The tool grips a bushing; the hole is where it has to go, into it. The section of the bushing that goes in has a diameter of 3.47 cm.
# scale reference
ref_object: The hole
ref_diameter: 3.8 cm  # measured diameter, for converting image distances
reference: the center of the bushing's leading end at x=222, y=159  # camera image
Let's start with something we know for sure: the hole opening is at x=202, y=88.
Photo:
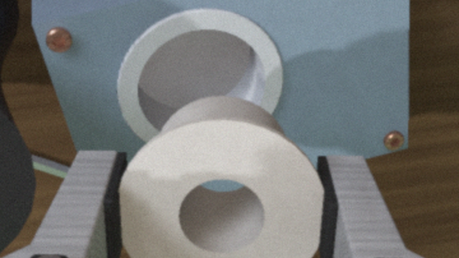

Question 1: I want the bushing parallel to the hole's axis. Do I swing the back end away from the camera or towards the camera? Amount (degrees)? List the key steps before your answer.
If it were straight, the bushing would be seen about 38° from end-on
It's seen about 26° from end-on
Its back end leans 38 - 26 = 12° towards the camera, so its leading end points away from the camera
Final answer: away, 12 deg
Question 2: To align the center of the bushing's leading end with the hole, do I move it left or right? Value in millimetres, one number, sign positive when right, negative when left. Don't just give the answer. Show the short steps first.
Leading end at x=222, y=159, hole at x=202, y=88
Gap along the axis ≈ 35.5 mm
Pushed straight in, it lands at x=198, y=89
Its miss has a component of 3.9 px left
Scale that way ≈ 3.42 px/mm
Offset = 3.9 / 3.42 = 1.1 mm
Final answer: 1.1
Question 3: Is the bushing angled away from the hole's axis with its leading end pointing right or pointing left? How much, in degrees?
right, 9 deg
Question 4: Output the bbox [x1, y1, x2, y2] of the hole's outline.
[137, 29, 265, 142]
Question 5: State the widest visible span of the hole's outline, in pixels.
129 px
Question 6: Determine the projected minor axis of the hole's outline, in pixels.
110 px
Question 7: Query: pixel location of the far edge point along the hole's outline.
x=219, y=138
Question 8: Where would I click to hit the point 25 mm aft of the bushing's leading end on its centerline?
x=221, y=207
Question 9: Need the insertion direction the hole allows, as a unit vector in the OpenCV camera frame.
[-0.24, -0.60, 0.76]
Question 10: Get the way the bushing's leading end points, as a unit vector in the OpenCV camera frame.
[-0.04, -0.47, 0.88]
